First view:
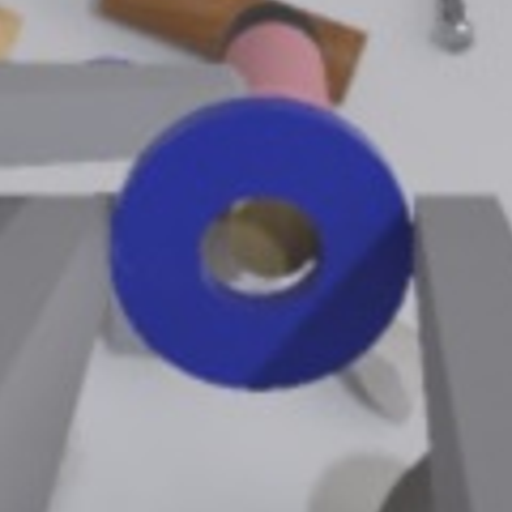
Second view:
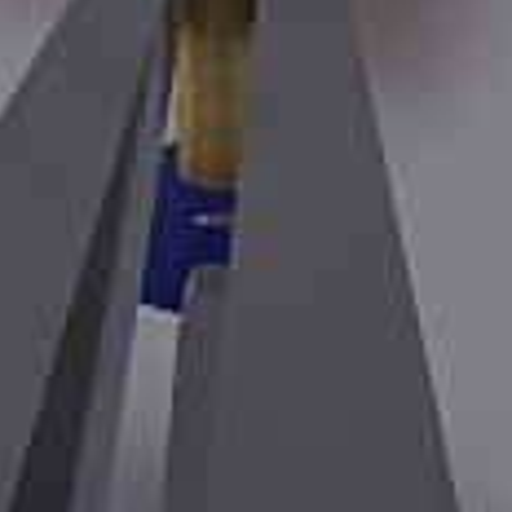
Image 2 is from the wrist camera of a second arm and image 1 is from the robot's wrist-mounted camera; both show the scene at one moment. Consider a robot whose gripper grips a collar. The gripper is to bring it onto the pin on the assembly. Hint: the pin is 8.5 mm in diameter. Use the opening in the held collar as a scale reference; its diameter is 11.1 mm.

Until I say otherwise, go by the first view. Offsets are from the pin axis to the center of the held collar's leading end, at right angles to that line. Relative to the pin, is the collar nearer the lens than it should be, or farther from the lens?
Nearer
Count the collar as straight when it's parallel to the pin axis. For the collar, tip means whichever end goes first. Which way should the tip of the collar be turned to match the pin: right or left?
Right
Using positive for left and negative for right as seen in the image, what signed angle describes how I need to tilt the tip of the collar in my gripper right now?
-3°
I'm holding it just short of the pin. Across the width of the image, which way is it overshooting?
To the left.
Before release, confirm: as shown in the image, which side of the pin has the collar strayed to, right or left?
Left
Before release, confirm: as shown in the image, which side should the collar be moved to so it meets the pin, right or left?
Right
